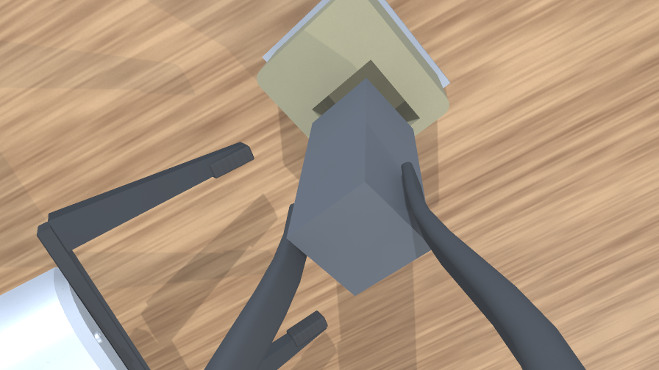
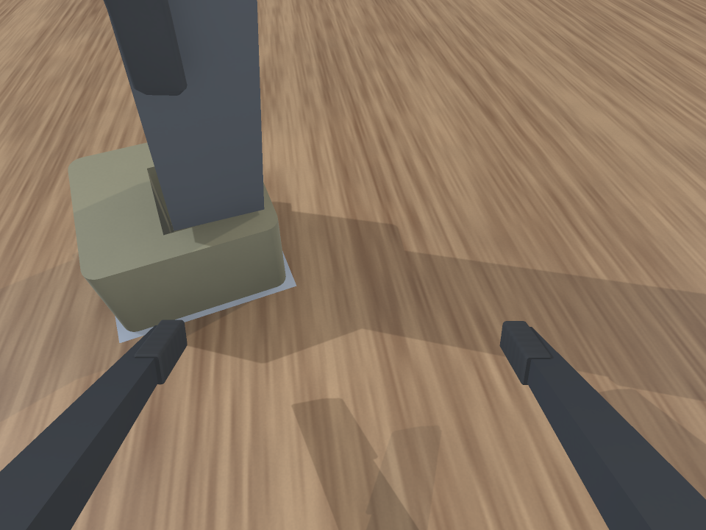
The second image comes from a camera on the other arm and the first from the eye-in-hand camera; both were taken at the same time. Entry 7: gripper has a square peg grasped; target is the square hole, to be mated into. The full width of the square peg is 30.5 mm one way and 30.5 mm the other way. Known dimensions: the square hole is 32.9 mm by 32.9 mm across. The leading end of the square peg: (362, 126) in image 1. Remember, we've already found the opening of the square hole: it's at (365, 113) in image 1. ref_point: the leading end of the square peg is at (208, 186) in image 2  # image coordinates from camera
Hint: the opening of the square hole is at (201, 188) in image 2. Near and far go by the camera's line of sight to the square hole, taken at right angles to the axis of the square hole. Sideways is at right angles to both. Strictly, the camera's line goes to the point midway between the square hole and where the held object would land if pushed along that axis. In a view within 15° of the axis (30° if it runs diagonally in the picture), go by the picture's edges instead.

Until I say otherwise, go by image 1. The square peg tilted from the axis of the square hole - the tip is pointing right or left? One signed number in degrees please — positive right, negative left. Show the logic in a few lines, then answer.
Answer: Tip at (362, 126)
50 mm back along its center line: (360, 190)
If it were straight, that would be at (359, 178)
The difference has a component of 2.4 px right
At about 2.95 px/mm, that's 2.4 / 2.95 = 0.8 mm
Its back end leans asin(0.8 / 50) = 1° that way, so its tip points left
So: -1
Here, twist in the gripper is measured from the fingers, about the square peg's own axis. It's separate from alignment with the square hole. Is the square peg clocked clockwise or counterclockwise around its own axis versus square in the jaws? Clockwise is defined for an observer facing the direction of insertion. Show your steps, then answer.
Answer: Across its tip, its midline runs from (336, 146) to (390, 104)
Square in the fingers, that would run from (330, 138) to (396, 113)
So it's rolled about 19° counterclockwise
So: Counterclockwise
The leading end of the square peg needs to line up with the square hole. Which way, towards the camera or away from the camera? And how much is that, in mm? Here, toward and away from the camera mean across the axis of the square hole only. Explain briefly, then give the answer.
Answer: Image 1: tip at (362, 126), square hole at (365, 113)
Image 2: tip at (208, 186), square hole at (201, 188)
Let g be the gap along the axis, d the offset away from image 1's camera, and s the offset to the right in image 1
s ≈ -0.9 mm
In image 1 it looks 5.2 mm out along the axis: 0.33 g + 0.94 d + 0.01 s = 5.2
In image 2 it looks -0.2 mm out along the axis: 0.7 g - 0.49 d + 0.52 s = -0.2
Solving: g = 3.4 mm, d = 4.3 mm
So: Towards, 4.3 mm
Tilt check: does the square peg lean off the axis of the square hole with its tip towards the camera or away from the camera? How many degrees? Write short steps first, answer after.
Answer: If it were straight, the square peg would be seen about 21° from end-on
It's seen about 26° from end-on
Its back end leans 26 - 21 = 5° away from the camera, so its tip points towards the camera
So: Towards, 5°
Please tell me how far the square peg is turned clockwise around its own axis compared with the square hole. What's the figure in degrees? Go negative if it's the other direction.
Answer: -1
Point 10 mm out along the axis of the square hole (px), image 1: (365, 121)
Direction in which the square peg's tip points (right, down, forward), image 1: [0.07, -0.54, 0.84]
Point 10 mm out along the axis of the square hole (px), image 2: (195, 168)
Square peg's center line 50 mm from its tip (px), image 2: (186, 60)
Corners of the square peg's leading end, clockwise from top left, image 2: (154, 164), (239, 148), (264, 209), (174, 231)
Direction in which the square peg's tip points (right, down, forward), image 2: [-0.13, 0.53, 0.84]
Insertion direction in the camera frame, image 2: [-0.04, 0.55, 0.83]
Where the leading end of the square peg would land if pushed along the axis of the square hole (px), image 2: (210, 193)
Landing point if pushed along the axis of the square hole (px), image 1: (362, 123)
